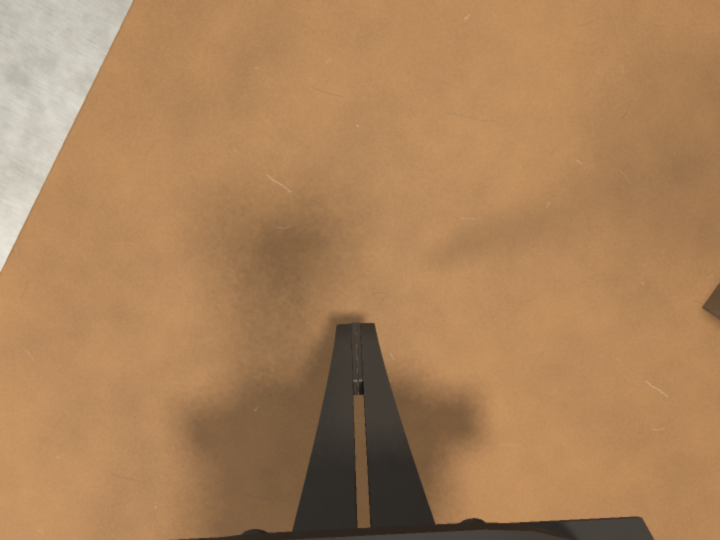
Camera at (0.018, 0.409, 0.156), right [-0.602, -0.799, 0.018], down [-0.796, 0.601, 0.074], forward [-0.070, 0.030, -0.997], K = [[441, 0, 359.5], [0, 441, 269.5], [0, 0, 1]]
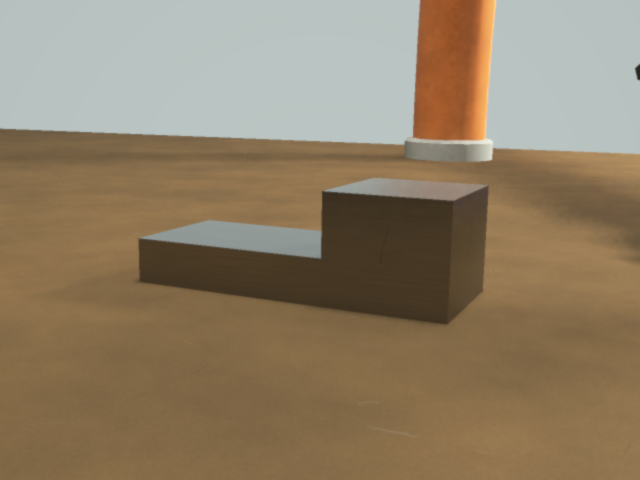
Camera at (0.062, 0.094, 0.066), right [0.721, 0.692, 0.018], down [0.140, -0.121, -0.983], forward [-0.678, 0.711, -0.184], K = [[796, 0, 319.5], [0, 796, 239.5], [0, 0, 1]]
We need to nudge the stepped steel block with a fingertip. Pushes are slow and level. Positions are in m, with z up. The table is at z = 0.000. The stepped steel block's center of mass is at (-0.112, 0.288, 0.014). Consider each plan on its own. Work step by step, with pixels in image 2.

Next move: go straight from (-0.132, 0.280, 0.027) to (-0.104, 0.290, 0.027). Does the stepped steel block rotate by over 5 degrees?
Center of mass: (341, 250)
Path: (282, 205) to (365, 212)
Looking along the push, its line passes 0.001 m right of the center of mass.
That leaves almost no lever to turn it.
Answer: No.

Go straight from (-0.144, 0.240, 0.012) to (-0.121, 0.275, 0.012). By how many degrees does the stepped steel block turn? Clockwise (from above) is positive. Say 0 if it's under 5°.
Center of mass: (341, 250)
Path: (165, 260) to (293, 256)
Looking along the push, its line passes 0.001 m left of the center of mass.
The fingertip meets that side 52° from head-on, so it slides along it, and the force ends up left of the center of mass.
That turns it clockwise.
Answer: 18

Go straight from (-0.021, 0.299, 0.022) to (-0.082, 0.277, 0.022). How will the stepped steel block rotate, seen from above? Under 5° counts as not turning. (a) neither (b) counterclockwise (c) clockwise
Center of mass: (341, 250)
Path: (625, 267) to (393, 244)
Looking along the push, its line passes 0.020 m left of the center of mass.
Pushing on the left turns it clockwise.
Answer: c

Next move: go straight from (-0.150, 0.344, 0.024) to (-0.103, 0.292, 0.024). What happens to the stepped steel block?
Center of mass: (341, 250)
Path: (364, 195) to (371, 222)
Looking along the push, its line passes 0.010 m left of the center of mass.
Pushing on the left turns it clockwise.
Answer: It slides, and turns clockwise by about 20° (seen from above).

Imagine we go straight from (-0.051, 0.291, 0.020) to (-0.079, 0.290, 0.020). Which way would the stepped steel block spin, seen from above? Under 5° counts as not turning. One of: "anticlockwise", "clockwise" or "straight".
Center of mass: (341, 250)
Path: (508, 261) to (424, 246)
The line of the push goes through the center of mass.
That leaves almost no lever to turn it.
Answer: straight
